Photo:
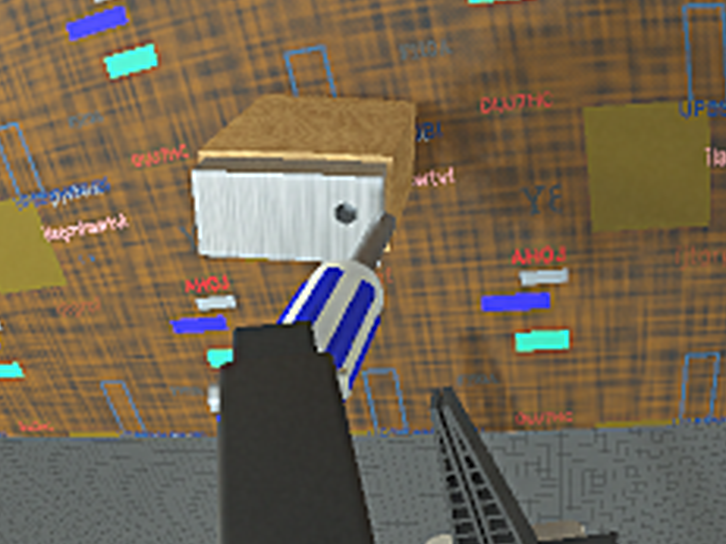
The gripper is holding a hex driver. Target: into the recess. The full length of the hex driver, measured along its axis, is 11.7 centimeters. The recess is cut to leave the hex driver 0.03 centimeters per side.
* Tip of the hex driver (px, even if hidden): [385, 221]
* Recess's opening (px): [345, 213]
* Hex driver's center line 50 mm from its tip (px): [346, 293]
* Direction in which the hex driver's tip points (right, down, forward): [0.32, -0.55, 0.77]
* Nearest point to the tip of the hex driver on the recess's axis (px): [341, 225]
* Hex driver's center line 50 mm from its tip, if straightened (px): [369, 298]
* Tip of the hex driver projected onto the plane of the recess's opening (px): [387, 209]
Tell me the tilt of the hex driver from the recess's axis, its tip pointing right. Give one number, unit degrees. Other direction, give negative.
7
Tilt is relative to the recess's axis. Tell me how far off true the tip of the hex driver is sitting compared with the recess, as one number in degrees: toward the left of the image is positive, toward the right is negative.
-7°
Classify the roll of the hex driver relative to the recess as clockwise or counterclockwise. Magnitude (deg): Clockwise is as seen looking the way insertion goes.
Can't tell exactly from this view: somewhere between 20 deg clockwise and 15 deg counterclockwise. I'd look again from closer, or from another side.
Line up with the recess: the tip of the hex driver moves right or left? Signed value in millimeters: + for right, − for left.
-13.6
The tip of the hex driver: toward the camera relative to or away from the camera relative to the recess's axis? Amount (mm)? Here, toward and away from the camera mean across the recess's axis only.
Toward, 5.6 mm
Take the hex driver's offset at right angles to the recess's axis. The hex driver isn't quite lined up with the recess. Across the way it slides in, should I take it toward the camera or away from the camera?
away
